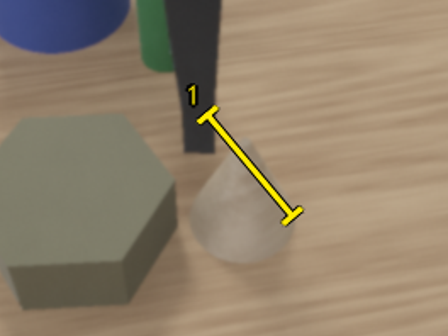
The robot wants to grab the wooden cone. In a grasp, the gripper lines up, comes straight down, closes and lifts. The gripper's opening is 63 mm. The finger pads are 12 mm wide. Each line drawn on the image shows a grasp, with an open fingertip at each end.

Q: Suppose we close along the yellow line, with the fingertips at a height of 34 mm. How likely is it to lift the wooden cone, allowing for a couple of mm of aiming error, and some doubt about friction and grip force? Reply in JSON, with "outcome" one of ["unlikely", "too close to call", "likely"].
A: {"outcome": "likely"}
